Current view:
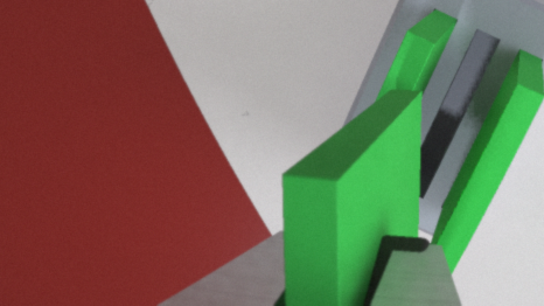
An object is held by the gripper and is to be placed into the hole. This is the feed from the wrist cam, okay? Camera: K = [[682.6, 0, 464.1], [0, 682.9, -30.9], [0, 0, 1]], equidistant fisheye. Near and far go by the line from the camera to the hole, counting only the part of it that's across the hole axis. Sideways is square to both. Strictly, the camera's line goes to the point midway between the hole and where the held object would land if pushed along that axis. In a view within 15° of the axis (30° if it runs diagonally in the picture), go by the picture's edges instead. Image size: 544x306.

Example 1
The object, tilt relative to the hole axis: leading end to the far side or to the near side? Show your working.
Leading end at (404, 205)
30 mm back along its center line: (377, 258)
If it were straight, that would be at (372, 271)
The difference has a component of 13.7 px to the near side
At about 5.08 px/mm, that's 13.7 / 5.08 = 2.7 mm
Its tail end leans asin(2.7 / 30) = 5° that way, so its leading end points to the far side
Answer: Far side
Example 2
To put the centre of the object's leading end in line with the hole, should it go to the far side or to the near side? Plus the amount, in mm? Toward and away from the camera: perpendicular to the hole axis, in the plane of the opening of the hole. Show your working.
Leading end at (404, 205), hole at (449, 117)
Gap along the axis ≈ 45.1 mm
Pushed straight in, it lands at (434, 143)
Its miss has a component of 30.2 px to the far side
Scale that way ≈ 3.54 px/mm
Offset = 30.2 / 3.54 = 8.5 mm
Answer: 8.5 mm to the near side
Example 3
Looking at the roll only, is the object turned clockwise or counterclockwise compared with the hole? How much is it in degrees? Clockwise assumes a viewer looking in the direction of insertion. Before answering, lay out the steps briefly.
Across its leading end, its midline runs from (389, 204) to (419, 206)
Matched to the hole, that would run from (390, 199) to (417, 212)
So it's rolled about 23° counterclockwise
Answer: 23° counterclockwise
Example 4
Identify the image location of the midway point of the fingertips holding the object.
(363, 274)
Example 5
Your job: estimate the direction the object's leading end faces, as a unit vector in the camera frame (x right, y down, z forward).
[0.06, 0.04, 1.00]
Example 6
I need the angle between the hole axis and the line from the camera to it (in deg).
16
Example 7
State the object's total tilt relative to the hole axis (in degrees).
5
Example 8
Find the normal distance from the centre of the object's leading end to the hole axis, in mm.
8.6
